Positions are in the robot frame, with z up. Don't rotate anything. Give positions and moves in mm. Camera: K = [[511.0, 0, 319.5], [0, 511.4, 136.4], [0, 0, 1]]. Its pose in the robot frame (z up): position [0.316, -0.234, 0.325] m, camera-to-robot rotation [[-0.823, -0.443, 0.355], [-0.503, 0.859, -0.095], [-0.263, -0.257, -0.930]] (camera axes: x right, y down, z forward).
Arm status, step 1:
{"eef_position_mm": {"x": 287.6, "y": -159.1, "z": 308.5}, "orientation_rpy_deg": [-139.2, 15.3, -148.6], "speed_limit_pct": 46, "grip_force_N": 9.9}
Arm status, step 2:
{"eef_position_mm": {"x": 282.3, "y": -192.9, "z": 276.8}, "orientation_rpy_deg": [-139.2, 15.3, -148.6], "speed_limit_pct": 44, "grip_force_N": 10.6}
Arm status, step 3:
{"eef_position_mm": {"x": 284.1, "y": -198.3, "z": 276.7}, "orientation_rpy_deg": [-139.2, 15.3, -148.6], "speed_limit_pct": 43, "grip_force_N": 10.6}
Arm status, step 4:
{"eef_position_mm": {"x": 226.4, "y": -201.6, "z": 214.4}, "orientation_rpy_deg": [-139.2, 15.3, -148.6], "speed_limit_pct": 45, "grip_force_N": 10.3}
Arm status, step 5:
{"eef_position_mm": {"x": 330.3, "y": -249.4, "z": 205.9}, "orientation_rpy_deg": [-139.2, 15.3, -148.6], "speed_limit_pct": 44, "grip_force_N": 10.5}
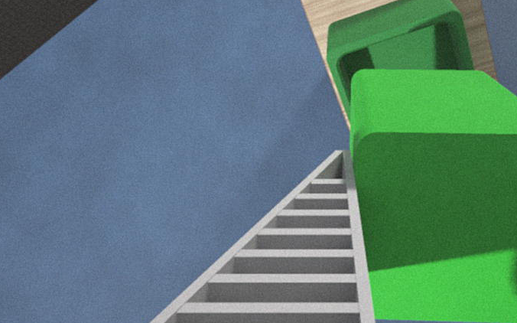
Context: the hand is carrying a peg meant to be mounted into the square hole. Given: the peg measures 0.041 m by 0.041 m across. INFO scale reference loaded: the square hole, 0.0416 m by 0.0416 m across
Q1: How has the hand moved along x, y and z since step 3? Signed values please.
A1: {"x": 46.2, "y": -51.1, "z": -70.8}

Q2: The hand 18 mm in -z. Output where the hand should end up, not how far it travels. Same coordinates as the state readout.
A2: {"x": 330.3, "y": -249.4, "z": 187.9}
